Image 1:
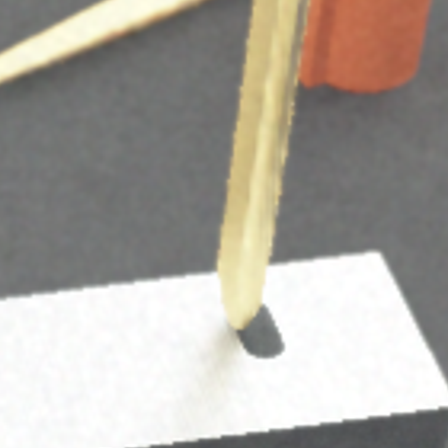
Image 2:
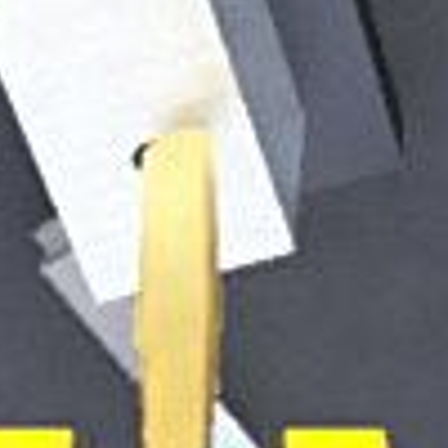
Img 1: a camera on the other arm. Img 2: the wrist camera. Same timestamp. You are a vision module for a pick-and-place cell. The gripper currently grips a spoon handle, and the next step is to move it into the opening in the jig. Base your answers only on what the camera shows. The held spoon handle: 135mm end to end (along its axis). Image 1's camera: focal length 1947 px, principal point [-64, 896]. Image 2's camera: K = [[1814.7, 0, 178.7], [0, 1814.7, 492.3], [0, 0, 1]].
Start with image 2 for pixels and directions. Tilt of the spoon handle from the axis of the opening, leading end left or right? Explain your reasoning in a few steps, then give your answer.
Leading end at [179, 137]
50 mm back along its center line: [179, 336]
If it were straight, that would be at [140, 329]
The difference has a component of 39.0 px right
At about 8.83 px/mm, that's 39.0 / 8.83 = 4.4 mm
Its back end leans asin(4.4 / 50) = 5° that way, so its leading end points left
=> left

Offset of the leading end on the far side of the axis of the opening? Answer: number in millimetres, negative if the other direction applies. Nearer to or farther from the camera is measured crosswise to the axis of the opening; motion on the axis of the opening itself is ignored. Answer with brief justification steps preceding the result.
Image 2: leading end at [179, 137], opening at [171, 153]
Image 1: leading end at [235, 315], opening at [257, 329]
Let g be the gap along the axis, d the offset away from image 2's camera, and s the offset to the right in image 2
s ≈ 0.5 mm
In image 2 it looks -2.3 mm out along the axis: 0.44 g + 0.9 d = -2.3
In image 1 it looks 1.3 mm out along the axis: 0.8 g - 0.1 d + 0.6 s = 1.3
Solving: g = 0.9 mm, d = -3.0 mm
=> -3.0

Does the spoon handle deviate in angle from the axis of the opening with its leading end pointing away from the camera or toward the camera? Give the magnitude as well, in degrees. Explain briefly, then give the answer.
Leading end at [179, 137]
50 mm back along its center line: [179, 336]
If it were straight, that would be at [140, 329]
The difference has a component of 0.1 px away from the camera
At about 7.53 px/mm, that's 0.1 / 7.53 = 0.0 mm
Its back end leans asin(0.0 / 50) = 0° that way
=> 0°
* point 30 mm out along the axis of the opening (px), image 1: [288, 104]
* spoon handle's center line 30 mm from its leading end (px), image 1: [270, 77]
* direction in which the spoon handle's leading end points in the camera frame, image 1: [-0.01, 0.65, 0.76]
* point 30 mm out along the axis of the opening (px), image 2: [150, 260]
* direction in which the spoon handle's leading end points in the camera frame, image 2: [0.00, -0.61, 0.79]
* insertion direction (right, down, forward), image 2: [0.09, -0.59, 0.80]
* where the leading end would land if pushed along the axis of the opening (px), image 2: [179, 134]
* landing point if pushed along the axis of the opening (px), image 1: [234, 321]

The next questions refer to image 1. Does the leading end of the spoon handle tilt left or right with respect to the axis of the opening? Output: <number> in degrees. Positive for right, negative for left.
-1
